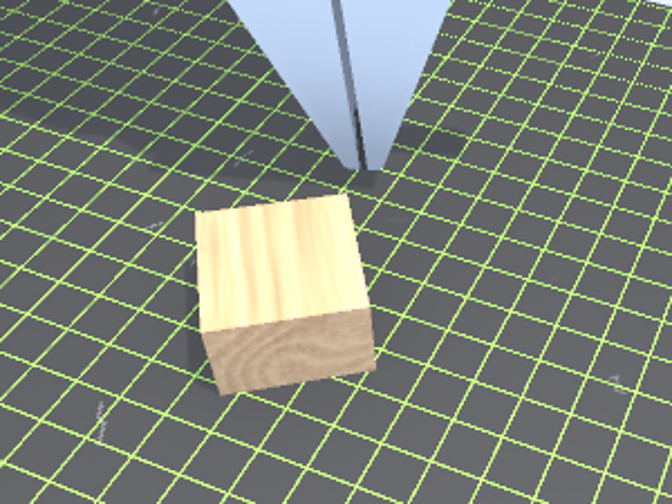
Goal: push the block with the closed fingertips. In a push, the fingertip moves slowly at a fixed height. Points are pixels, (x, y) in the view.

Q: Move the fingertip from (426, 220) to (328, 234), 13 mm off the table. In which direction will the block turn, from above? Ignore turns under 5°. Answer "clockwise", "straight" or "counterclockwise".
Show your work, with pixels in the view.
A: In the view, it goes mostly left.
The center of mass is at (285, 291). Projected to the push's height, it's at (283, 279).
The push's line passes above the center of mass.
Pushing left, above the center of mass, turns it counterclockwise.
Answer: counterclockwise
